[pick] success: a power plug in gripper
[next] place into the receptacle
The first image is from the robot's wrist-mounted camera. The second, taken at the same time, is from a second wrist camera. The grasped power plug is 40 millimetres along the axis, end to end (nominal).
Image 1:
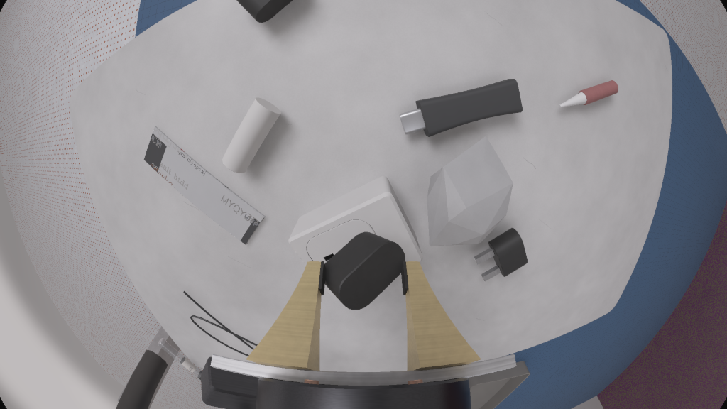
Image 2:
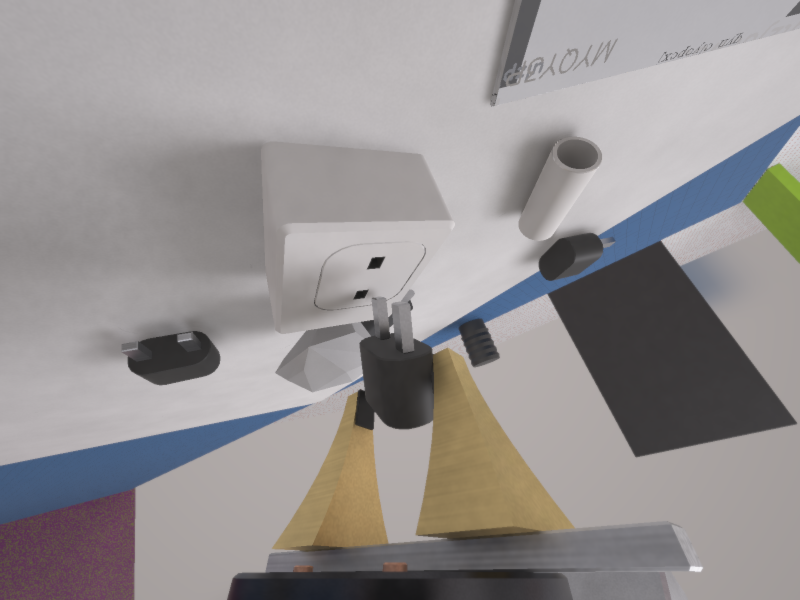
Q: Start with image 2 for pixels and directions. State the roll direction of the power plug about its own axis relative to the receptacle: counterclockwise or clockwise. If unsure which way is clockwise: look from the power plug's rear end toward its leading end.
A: Counterclockwise
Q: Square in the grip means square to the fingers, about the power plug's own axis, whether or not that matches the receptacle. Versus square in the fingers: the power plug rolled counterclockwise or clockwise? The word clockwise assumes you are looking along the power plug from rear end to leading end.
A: Counterclockwise
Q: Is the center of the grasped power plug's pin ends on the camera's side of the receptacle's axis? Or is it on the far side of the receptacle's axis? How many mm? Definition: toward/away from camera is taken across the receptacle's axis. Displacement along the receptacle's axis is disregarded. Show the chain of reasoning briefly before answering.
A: Image 2: leading end at [388, 299], receptacle at [367, 280]
Image 1: leading end at [339, 253], receptacle at [345, 251]
Let g be the gap along the axis, d the offset away from image 2's camera, and s the offset to the right in image 2
s ≈ 4.9 mm
In image 2 it looks 8.8 mm out along the axis: 0.89 g + 0.45 d - 0.01 s = 8.8
In image 1 it looks 1.1 mm out along the axis: 0.57 g - 0.7 d - 0.43 s = 1.1
Solving: g = 8.7 mm, d = 2.5 mm
Final answer: Far side, 2.5 mm
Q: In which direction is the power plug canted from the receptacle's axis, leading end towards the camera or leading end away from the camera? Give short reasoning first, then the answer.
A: If it were straight, the power plug would be seen about 67° from end-on
It's seen about 97° from end-on
Its rear end leans 97 - 67 = 30° away from the camera, so its leading end points towards the camera
Final answer: Towards
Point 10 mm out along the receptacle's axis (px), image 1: [344, 261]
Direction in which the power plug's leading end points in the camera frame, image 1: [-0.46, -0.10, 0.88]
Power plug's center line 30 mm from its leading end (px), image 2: [396, 379]
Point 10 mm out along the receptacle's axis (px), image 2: [375, 304]
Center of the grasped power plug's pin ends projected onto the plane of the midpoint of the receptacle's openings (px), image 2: [381, 279]
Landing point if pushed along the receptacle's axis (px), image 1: [341, 244]
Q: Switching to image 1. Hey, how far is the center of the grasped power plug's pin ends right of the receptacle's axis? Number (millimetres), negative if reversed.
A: -3.0
